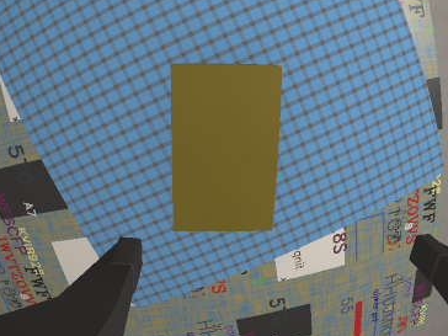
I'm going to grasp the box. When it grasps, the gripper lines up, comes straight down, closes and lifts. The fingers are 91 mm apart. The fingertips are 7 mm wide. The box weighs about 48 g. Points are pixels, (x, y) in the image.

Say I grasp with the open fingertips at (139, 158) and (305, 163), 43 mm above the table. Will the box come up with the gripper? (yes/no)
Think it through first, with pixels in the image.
Way in: clear.
Between the pads: nothing. They close 12 mm short of it.
Answer: no
